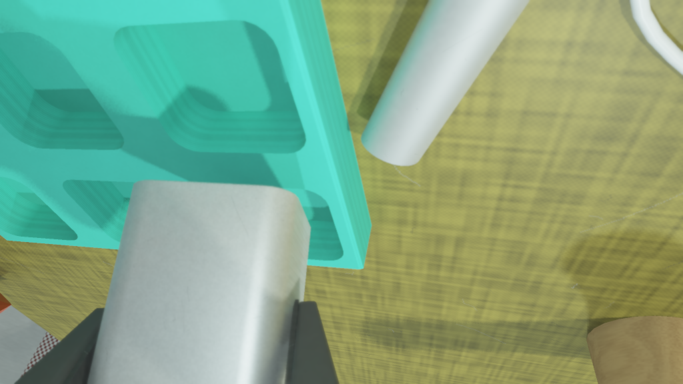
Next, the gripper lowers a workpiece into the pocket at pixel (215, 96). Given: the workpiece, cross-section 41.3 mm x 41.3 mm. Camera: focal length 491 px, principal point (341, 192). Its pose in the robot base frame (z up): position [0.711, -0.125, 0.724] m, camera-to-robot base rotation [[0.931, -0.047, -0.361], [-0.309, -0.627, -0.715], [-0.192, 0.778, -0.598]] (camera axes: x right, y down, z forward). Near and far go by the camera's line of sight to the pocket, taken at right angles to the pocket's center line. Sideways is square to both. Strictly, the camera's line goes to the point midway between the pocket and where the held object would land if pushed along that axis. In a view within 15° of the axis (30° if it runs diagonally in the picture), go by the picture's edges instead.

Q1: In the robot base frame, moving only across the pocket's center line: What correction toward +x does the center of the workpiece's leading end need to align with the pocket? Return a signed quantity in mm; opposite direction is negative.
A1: +3
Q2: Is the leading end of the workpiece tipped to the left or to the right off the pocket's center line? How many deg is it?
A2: Left, 13 degrees
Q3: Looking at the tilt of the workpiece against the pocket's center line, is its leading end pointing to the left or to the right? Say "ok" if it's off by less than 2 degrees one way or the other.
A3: Left
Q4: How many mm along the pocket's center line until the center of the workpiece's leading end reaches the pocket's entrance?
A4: 16 mm
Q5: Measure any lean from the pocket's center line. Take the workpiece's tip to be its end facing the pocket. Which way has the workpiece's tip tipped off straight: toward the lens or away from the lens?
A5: Toward the lens, by 13°.
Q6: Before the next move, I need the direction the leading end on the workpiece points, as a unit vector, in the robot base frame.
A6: [-0.01, 0.32, -0.95]
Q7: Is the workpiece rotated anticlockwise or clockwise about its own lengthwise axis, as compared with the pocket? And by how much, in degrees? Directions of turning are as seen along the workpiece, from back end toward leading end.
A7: Clockwise, 10 degrees
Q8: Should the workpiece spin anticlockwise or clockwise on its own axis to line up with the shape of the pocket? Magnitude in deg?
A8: Anticlockwise, 10 degrees
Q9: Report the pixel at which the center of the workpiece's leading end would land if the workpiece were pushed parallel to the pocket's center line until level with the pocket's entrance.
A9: (248, 164)
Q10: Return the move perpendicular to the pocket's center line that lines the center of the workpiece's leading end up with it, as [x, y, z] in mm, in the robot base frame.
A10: [3.3, 25.7, 0.0]
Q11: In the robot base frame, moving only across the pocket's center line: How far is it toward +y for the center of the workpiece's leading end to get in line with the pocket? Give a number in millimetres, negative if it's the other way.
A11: +26
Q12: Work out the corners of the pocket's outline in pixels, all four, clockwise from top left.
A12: (100, 27), (267, 18), (312, 154), (178, 151)
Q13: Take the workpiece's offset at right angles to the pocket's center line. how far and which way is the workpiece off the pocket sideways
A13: 16 mm right
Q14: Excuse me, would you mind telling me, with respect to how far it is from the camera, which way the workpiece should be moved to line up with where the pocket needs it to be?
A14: Nearer the camera
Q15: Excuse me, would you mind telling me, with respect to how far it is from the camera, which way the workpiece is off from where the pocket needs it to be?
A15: Too far from the camera
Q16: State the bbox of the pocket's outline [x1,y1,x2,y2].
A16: [100, 18, 312, 154]
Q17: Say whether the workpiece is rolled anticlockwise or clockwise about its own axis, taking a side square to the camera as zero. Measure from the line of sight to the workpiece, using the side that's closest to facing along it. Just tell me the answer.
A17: Anticlockwise
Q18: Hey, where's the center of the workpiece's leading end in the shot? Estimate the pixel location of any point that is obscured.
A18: (230, 209)
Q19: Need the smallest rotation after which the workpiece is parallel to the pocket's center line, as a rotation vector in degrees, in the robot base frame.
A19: [-19, 0, 0]
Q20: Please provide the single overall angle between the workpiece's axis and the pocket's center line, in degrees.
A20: 19 degrees
